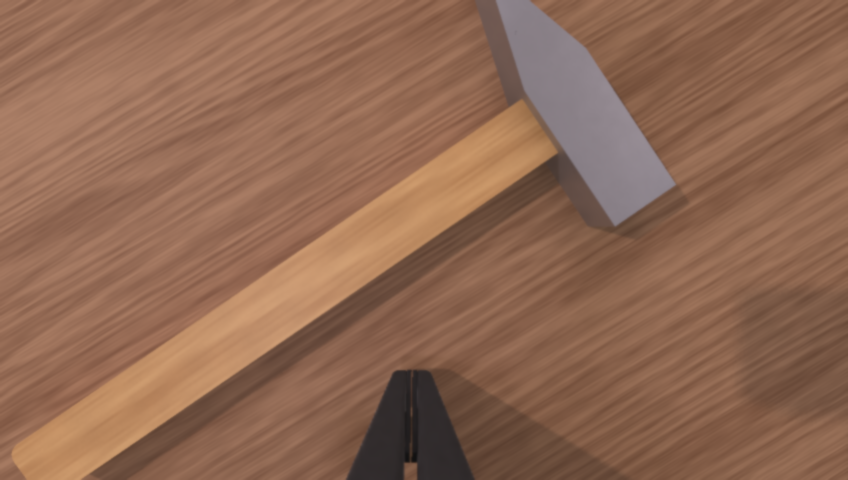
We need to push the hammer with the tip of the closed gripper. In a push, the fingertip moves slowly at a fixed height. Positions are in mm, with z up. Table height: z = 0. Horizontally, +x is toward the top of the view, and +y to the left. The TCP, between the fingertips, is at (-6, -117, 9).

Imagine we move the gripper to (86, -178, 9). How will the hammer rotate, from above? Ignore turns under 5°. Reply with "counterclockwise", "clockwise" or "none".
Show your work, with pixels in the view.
The push goes from (411, 374) to (587, 109).
In the view, it goes mostly up.
The center of mass is at (533, 140).
The push's line passes right of the center of mass.
Pushing up, right of the center of mass, turns it counterclockwise.
Answer: counterclockwise

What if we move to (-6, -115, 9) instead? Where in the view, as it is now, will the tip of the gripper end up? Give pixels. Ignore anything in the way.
(408, 374)
